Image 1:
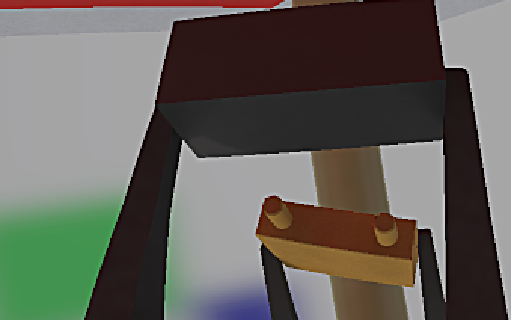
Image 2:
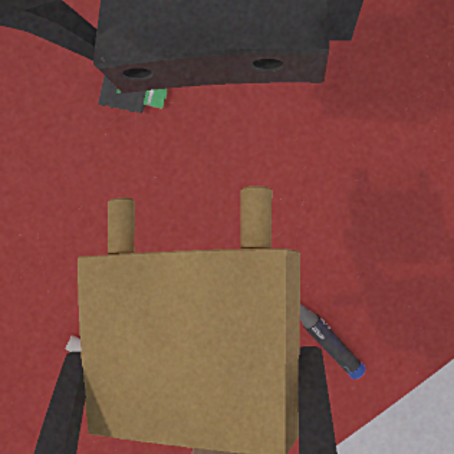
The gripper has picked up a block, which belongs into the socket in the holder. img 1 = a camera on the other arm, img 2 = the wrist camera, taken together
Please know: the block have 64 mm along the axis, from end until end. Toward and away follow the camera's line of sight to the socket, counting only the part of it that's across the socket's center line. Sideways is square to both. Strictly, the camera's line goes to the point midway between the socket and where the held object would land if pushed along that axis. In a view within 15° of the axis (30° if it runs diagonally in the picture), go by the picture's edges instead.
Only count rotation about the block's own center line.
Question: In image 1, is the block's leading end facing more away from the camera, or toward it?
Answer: Toward
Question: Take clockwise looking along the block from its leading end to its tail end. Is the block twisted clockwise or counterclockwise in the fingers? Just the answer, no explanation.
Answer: Clockwise
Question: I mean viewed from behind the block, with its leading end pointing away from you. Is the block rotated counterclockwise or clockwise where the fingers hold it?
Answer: Counterclockwise
